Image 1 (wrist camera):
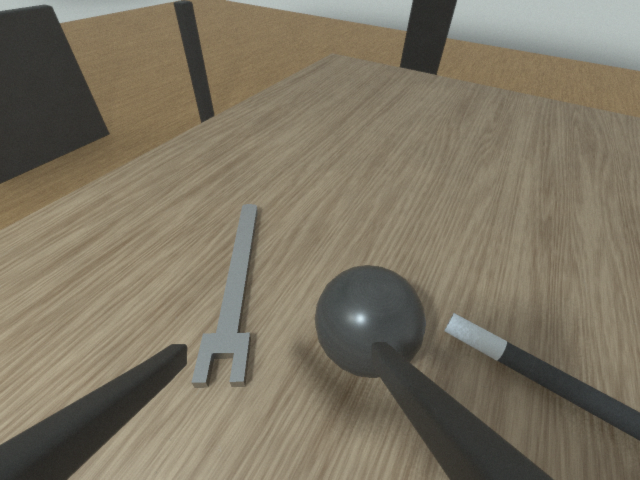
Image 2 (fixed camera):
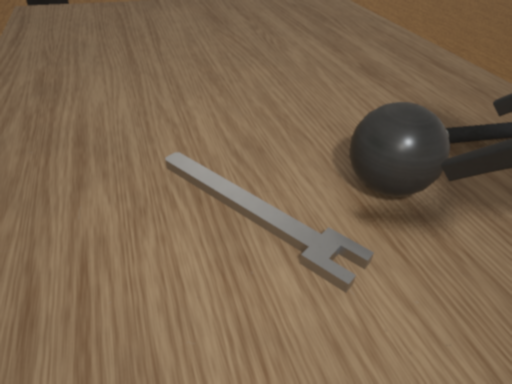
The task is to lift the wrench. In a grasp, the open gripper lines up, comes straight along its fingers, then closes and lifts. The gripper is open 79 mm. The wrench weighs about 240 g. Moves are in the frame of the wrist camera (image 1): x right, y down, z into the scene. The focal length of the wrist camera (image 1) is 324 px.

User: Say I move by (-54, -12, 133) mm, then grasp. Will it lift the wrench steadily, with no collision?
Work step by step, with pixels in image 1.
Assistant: Open fingertips: (188, 284) and (283, 284)
Their height above the table: 9 mm
Way in: clear.
The fingers overlap it by 6 mm from their tips.
Width at the pads: 15 mm
Once gripped, the pads press on it head-on.
Weight: about 240 g
Center of mass: (236, 283)
The pads can hold that.
Answer: Yes

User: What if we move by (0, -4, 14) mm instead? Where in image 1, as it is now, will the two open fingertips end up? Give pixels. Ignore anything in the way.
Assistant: (199, 335) and (366, 334)

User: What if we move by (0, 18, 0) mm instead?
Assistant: (187, 396) and (371, 393)
